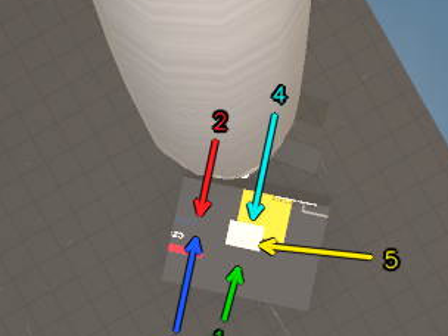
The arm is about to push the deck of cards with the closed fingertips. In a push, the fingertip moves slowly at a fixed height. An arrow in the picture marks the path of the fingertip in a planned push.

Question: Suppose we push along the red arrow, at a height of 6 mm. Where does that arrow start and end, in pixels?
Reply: From (215, 141) to (199, 213)

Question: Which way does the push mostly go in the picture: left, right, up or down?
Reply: down

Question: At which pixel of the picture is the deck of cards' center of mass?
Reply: (245, 242)

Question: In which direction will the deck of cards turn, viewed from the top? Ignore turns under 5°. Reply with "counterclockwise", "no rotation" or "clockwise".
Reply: counterclockwise
